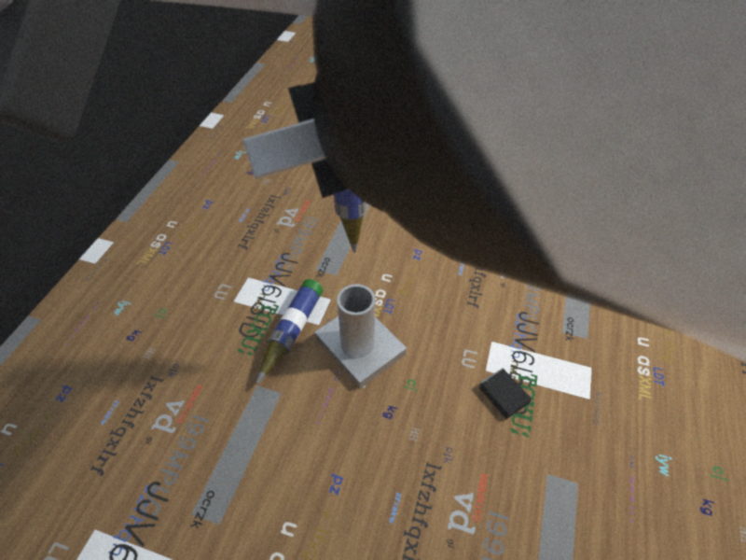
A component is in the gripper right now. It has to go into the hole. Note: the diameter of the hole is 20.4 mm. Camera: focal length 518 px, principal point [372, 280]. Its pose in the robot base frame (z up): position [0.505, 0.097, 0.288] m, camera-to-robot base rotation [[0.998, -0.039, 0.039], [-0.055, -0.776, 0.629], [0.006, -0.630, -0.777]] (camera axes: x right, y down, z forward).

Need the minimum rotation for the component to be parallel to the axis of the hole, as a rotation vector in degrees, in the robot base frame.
[5, 2, 0]

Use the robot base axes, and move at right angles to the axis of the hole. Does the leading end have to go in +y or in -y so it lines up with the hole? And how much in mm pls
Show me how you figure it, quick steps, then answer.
Move right ≈ 0.0 mm, along [1.00, -0.01, 0.00]
Move away from the camera ≈ -0.2 mm, along [0.01, 1.00, 0.00]
y: 0.0 × -0.01 + -0.2 × 1.0 = -0.2 mm
So: -y, 0.2 mm

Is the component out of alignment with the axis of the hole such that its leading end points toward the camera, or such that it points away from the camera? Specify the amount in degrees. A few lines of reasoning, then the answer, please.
If it were straight, the component would be seen about 42° from end-on
It's seen about 47° from end-on
Its back end leans 47 - 42 = 5° away from the camera, so its leading end points toward the camera
So: Toward, 5°

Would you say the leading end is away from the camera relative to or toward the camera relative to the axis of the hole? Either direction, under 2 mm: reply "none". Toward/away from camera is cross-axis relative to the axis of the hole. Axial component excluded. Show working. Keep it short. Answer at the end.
Leading end at [354, 251], hole at [356, 299]
Gap along the axis ≈ 43.8 mm
Pushed straight in, it lands at [356, 298]
Its miss has a component of 0.2 px away from the camera
Scale that way ≈ 1.28 px/mm
Offset = 0.2 / 1.28 = 0.2 mm
So: none

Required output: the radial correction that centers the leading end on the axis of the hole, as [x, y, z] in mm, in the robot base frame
[0.0, -0.2, 0.0]
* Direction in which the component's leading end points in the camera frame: [0.03, 0.69, 0.72]
